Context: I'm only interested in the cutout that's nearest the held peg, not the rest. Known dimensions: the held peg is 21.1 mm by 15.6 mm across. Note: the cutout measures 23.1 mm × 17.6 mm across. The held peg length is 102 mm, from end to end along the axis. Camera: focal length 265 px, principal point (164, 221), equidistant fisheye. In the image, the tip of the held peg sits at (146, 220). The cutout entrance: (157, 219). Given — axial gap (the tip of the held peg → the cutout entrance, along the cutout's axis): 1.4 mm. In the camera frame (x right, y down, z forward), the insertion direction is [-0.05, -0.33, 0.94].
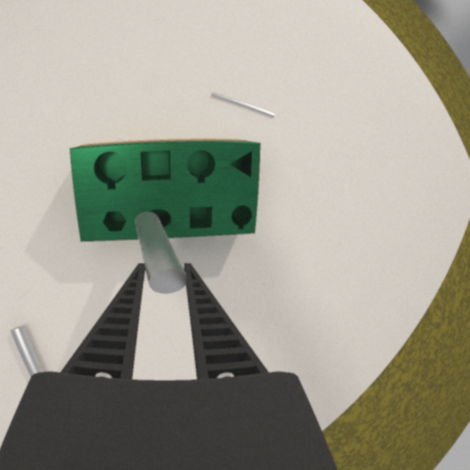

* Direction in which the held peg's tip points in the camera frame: [-0.17, -0.32, 0.93]
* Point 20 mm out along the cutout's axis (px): (158, 227)
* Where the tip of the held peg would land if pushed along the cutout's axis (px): (146, 219)
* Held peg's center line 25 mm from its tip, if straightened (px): (146, 230)
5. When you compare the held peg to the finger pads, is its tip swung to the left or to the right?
Left
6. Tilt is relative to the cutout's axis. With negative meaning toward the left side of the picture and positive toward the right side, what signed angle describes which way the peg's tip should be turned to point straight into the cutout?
+7°
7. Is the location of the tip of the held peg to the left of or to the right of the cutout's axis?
Left
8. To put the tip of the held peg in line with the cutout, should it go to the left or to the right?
Right
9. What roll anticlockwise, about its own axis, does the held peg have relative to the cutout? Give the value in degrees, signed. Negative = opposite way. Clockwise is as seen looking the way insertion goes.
-2
